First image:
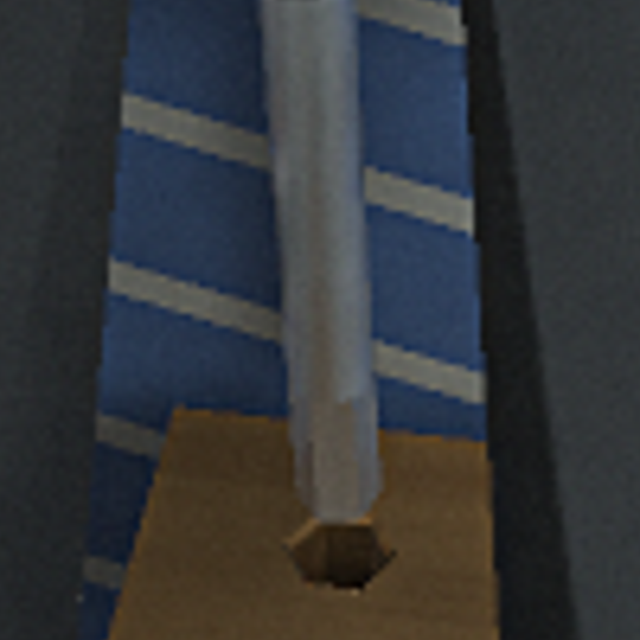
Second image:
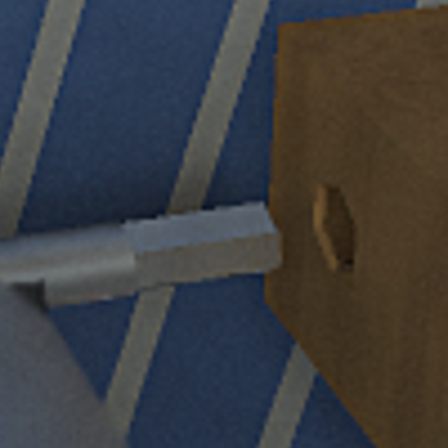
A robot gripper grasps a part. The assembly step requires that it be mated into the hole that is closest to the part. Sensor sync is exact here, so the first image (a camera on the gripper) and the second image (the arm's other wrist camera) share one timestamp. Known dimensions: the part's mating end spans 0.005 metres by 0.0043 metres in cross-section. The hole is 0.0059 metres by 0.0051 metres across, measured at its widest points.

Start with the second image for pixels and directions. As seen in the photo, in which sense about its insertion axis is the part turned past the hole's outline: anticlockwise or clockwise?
anticlockwise

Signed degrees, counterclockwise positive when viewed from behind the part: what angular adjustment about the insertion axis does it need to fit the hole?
-9

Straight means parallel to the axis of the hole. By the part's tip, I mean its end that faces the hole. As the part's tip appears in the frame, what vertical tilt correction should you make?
Tip tilted down
